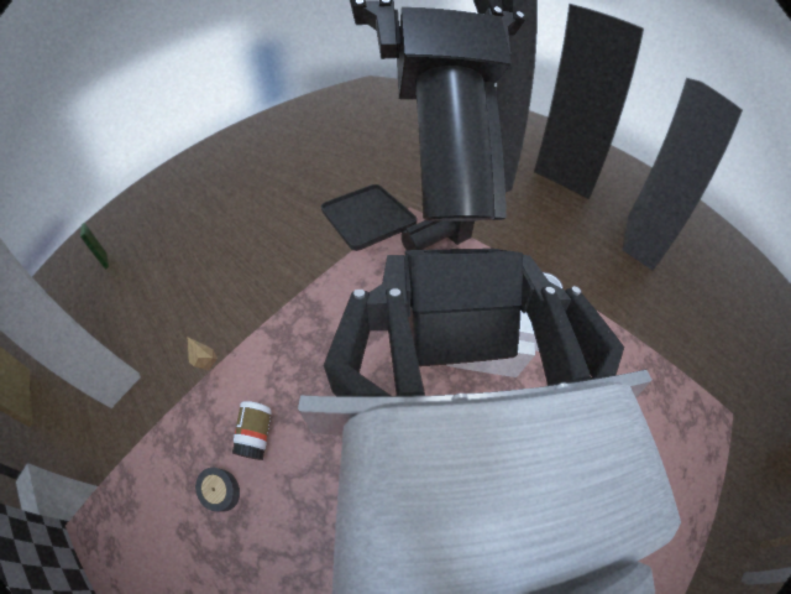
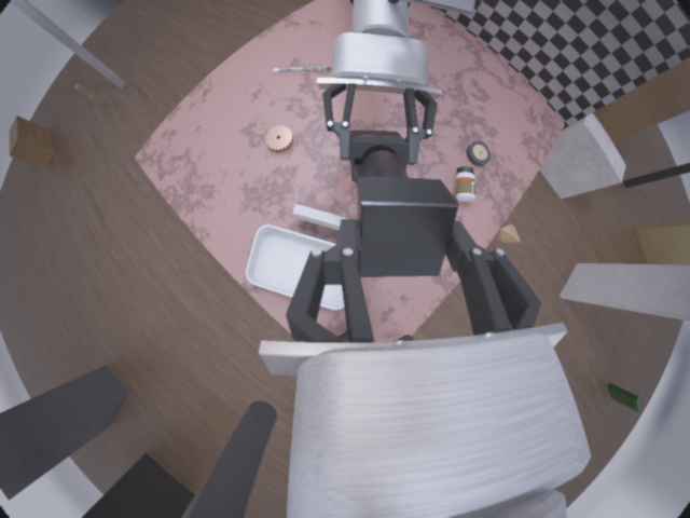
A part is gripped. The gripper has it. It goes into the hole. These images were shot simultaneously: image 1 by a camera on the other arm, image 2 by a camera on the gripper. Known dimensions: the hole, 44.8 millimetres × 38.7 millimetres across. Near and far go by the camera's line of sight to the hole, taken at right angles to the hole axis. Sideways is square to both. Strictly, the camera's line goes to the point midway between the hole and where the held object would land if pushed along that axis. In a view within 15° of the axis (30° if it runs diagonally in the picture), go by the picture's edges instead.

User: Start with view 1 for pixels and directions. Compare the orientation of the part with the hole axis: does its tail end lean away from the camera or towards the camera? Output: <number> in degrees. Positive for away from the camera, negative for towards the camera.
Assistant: 0
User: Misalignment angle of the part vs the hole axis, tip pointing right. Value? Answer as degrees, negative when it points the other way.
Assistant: 0
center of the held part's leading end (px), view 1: (458, 219)
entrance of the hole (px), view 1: (459, 251)
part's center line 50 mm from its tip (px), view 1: (453, 130)
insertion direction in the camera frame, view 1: [0.04, 0.98, 0.21]
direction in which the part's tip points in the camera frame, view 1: [0.04, 0.98, 0.21]
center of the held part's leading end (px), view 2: (382, 169)
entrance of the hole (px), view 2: (379, 163)
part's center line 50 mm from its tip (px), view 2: (389, 192)
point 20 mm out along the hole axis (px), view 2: (382, 170)
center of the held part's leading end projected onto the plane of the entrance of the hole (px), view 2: (379, 163)
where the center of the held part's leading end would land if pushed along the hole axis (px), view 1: (459, 251)
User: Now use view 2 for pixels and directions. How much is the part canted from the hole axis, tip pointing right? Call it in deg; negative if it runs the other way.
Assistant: 0
